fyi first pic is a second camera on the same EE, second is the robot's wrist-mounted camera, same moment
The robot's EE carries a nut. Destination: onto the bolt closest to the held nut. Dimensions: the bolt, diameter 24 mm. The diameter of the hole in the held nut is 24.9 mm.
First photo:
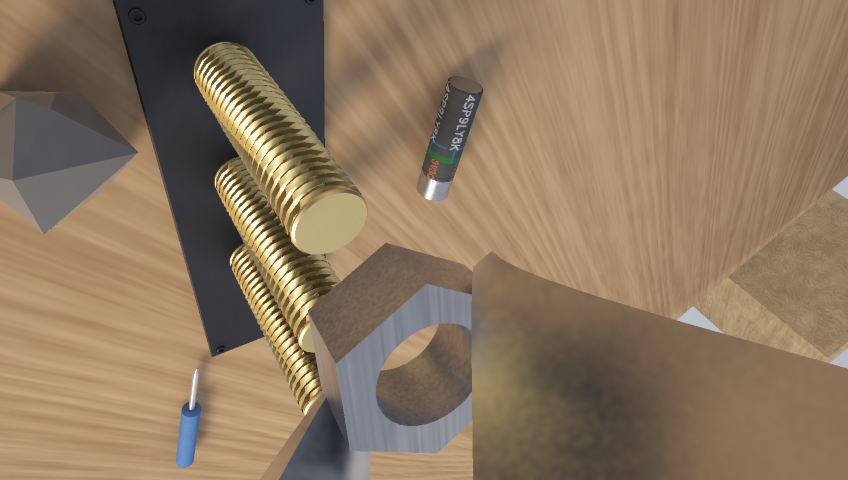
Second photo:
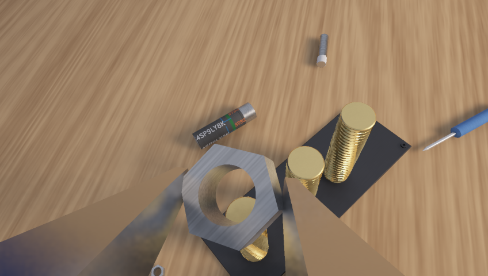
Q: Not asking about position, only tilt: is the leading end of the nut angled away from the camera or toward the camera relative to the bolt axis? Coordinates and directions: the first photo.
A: Away
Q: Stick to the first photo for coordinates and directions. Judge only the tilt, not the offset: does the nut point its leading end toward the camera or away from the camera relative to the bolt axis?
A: Away
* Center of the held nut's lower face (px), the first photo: [393, 325]
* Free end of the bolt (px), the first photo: [332, 224]
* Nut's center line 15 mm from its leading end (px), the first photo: [420, 361]
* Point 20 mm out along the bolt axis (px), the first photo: [366, 273]
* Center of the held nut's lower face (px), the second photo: [240, 195]
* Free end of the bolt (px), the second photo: [244, 215]
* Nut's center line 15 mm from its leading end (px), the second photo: [230, 194]
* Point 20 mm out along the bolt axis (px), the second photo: [241, 204]
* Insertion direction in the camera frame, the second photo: [0.09, 0.50, 0.86]
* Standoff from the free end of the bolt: 37.2 mm
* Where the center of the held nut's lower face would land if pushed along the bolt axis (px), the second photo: [246, 217]
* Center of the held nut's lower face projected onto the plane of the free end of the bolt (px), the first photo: [326, 226]
